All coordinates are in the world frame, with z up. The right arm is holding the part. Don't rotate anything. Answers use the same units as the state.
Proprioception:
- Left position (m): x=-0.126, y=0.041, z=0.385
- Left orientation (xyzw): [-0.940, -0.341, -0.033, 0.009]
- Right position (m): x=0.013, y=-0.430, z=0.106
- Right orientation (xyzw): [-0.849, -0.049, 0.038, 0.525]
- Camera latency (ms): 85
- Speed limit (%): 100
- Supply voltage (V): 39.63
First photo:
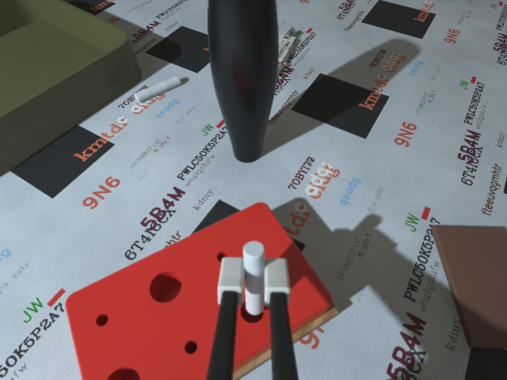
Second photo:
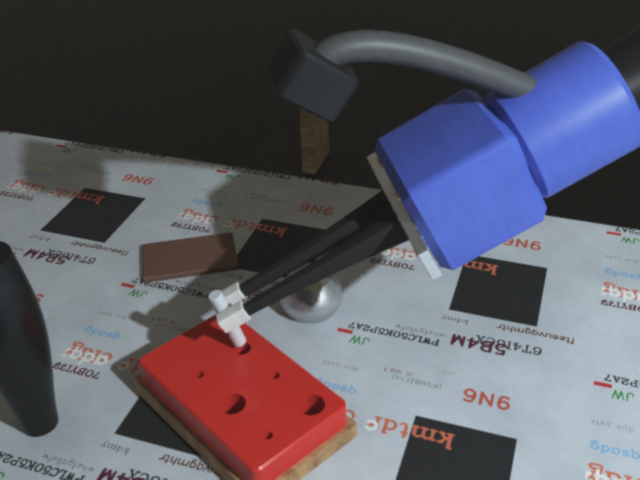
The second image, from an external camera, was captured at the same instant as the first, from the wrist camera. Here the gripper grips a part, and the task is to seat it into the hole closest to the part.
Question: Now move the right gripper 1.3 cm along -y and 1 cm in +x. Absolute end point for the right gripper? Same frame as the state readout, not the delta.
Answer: x=0.023, y=-0.443, z=0.106
